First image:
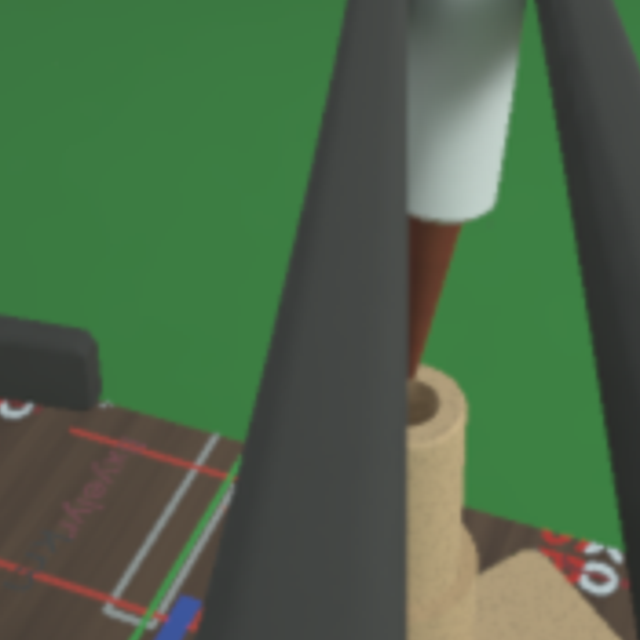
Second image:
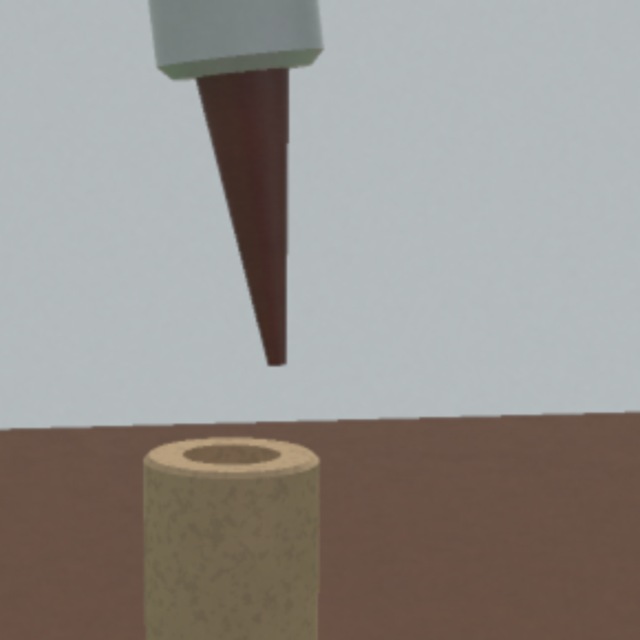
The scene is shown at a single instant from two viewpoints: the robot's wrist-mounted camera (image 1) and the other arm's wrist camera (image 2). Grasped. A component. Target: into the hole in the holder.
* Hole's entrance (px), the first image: (407, 402)
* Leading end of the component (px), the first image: (409, 376)
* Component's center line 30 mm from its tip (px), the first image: (449, 110)
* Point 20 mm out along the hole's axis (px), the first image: (412, 244)
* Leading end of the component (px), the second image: (277, 365)
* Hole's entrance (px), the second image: (231, 454)
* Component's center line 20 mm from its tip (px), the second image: (242, 79)
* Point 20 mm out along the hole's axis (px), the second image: (231, 170)
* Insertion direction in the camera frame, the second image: [-0.02, 0.97, 0.26]
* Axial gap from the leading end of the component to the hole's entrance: 6.3 mm
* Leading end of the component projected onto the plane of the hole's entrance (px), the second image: (276, 452)
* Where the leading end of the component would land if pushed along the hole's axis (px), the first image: (408, 425)
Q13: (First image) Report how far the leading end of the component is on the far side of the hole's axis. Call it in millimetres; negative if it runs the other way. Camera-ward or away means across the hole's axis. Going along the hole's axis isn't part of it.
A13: -3.3
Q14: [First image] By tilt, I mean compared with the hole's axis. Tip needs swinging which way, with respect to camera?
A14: Away from the camera.
